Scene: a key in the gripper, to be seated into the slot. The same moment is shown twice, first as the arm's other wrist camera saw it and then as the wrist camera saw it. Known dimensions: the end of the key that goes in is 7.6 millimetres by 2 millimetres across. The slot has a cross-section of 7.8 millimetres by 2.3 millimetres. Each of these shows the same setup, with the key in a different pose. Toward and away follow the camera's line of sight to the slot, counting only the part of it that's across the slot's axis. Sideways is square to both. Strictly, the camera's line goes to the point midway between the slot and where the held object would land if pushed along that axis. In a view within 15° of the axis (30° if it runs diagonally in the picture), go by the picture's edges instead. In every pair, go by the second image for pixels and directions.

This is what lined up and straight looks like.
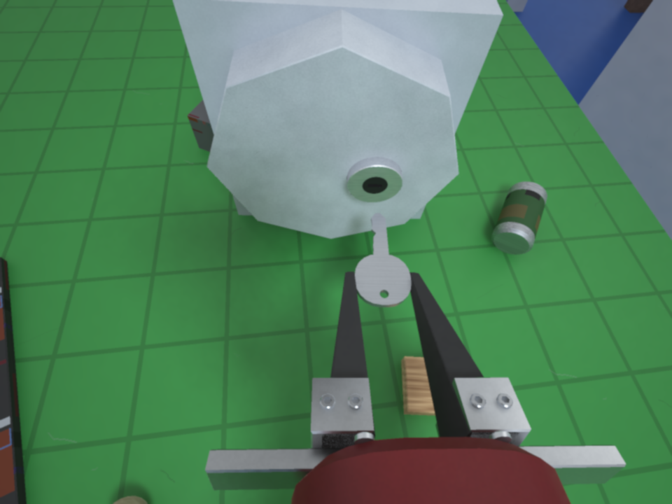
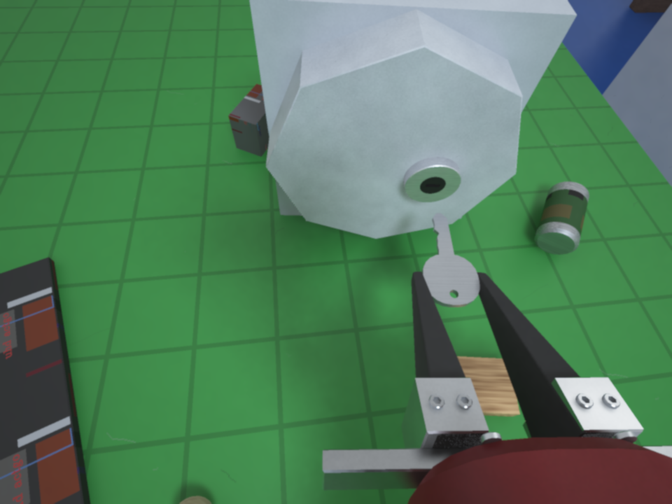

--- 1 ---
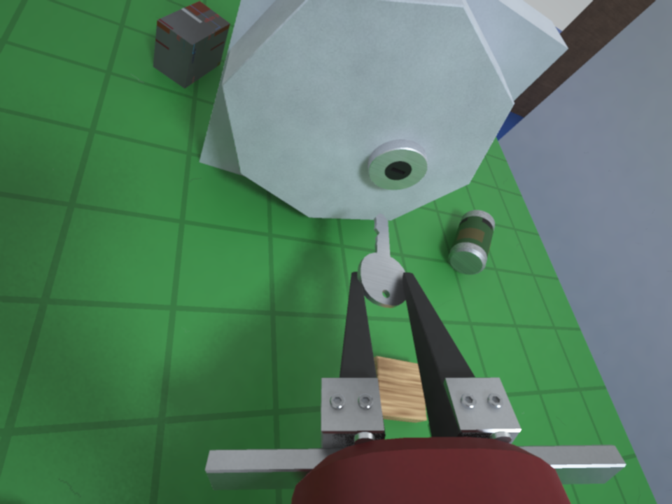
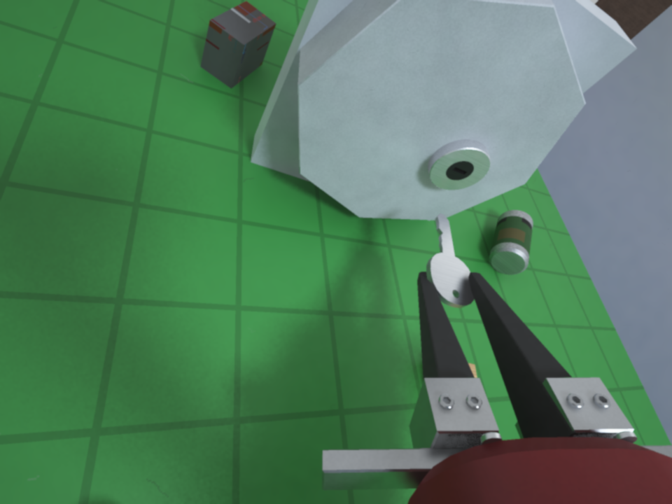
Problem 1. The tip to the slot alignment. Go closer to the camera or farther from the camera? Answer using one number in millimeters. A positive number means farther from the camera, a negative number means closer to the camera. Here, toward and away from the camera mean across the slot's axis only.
-9.9
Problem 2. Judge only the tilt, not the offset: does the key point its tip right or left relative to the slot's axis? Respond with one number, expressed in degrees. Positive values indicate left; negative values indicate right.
-2
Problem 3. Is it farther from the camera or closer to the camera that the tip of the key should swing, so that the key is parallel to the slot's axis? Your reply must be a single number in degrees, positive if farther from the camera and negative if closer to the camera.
-1
